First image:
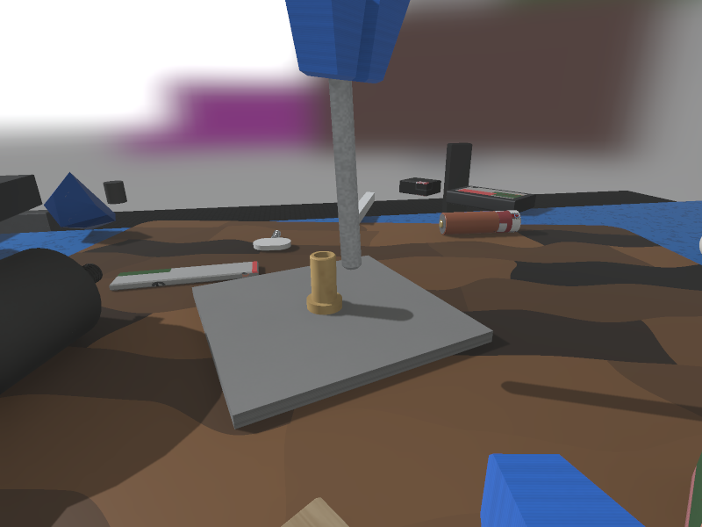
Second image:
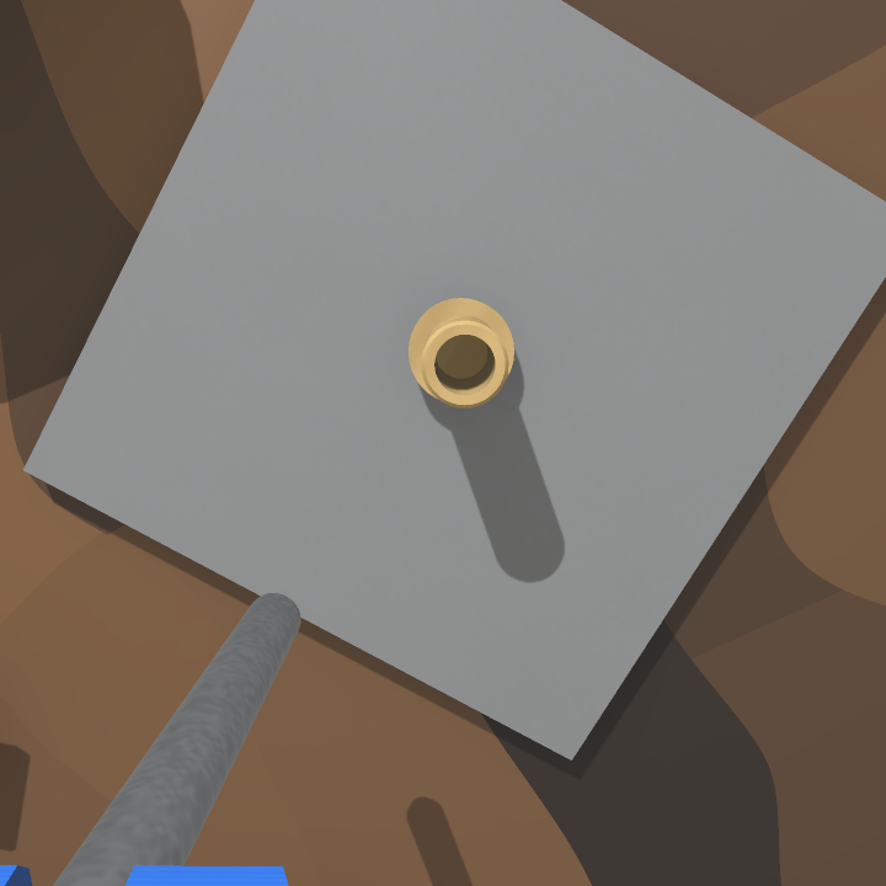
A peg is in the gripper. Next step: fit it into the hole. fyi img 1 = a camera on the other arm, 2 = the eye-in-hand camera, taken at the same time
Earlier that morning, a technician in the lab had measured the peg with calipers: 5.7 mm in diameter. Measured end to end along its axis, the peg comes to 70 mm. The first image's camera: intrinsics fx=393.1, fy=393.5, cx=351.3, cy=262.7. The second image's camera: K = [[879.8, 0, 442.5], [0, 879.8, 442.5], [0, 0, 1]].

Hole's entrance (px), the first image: (322, 254)
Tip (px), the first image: (351, 267)
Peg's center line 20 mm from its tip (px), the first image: (347, 198)
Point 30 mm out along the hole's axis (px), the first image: (320, 171)
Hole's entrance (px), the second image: (464, 365)
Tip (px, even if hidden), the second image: (275, 616)
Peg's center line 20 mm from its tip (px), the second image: (231, 691)
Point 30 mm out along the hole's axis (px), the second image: (475, 402)
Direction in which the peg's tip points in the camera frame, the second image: [0.00, -0.12, 0.99]
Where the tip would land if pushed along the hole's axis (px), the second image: (287, 592)
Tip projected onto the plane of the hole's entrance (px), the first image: (352, 290)
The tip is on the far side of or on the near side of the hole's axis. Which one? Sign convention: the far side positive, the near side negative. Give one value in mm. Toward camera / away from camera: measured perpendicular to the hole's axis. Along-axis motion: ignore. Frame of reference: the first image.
-32
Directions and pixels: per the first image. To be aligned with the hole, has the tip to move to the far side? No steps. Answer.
Yes
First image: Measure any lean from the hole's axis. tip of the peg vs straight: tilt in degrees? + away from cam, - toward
-2°
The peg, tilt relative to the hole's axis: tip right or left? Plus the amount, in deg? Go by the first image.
Right, 3°
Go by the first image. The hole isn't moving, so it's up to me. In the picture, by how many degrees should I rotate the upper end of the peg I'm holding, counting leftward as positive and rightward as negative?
-3°
